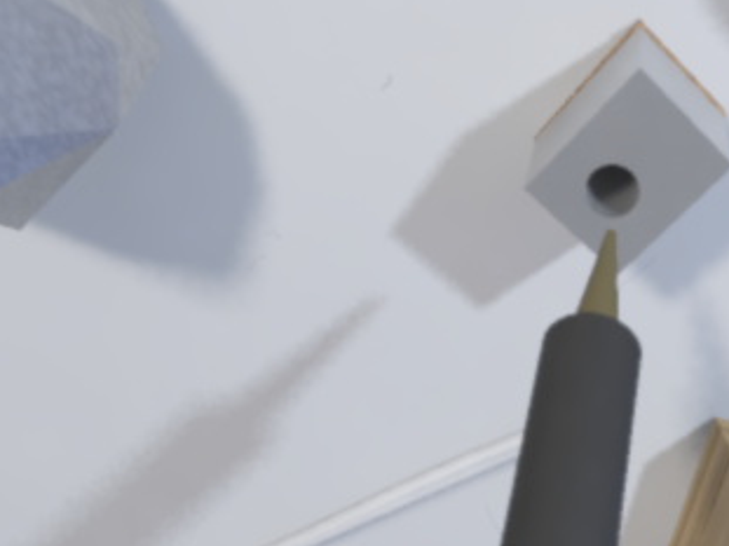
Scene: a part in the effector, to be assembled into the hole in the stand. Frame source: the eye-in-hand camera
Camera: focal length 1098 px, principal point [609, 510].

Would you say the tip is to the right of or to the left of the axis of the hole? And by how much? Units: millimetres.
right, 0.1 mm
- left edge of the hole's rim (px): [584, 190]
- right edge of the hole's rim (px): [639, 192]
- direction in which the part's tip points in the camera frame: [0.10, -0.78, 0.61]
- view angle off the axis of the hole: 20°
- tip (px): [611, 233]
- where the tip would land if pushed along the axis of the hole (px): [612, 198]
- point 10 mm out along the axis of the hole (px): [611, 211]
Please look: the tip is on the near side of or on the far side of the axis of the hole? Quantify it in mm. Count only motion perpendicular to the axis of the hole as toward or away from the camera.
far side, 1.3 mm
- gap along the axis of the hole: 16.7 mm
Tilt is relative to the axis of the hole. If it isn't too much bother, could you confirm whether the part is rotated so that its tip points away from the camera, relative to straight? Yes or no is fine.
No
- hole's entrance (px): [612, 191]
